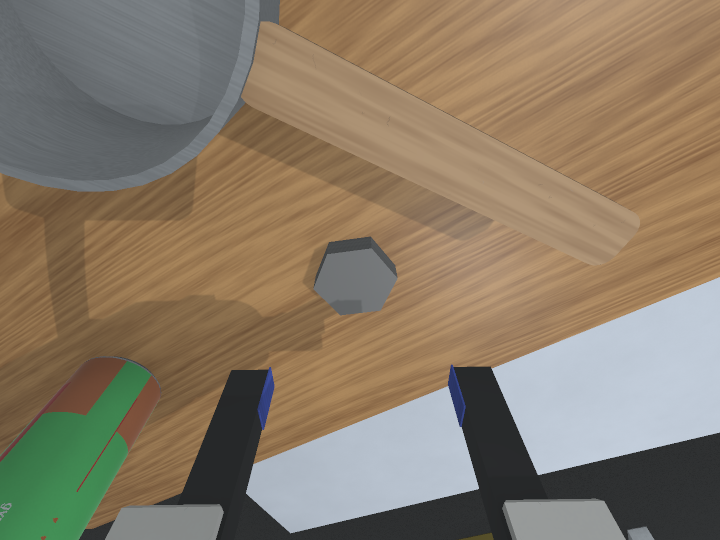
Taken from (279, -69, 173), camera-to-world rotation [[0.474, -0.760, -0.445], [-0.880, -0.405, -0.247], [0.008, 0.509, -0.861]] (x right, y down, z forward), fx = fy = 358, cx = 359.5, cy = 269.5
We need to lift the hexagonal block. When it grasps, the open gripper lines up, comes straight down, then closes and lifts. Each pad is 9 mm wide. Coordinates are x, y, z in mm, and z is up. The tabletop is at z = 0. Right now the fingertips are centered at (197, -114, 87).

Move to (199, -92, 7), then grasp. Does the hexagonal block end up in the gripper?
No

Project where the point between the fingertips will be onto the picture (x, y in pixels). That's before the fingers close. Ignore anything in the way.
(322, 242)

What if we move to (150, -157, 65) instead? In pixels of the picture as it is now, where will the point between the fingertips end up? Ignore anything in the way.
(392, 432)

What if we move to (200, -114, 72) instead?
(363, 341)

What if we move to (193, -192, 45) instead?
(493, 368)

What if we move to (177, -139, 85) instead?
(394, 426)

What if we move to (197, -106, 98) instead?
(337, 395)

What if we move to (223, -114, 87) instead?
(401, 322)

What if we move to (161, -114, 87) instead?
(315, 435)

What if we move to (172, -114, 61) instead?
(333, 365)
